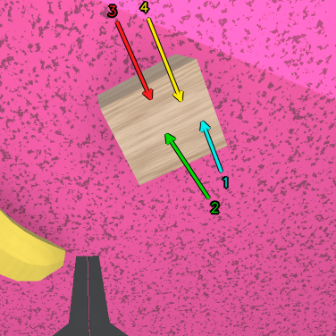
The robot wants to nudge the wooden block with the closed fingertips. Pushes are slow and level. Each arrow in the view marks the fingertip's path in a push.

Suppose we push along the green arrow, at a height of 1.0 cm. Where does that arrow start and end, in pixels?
From (208, 197) to (167, 135)

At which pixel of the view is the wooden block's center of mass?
(157, 119)

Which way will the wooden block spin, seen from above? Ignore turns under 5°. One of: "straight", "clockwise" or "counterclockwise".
straight
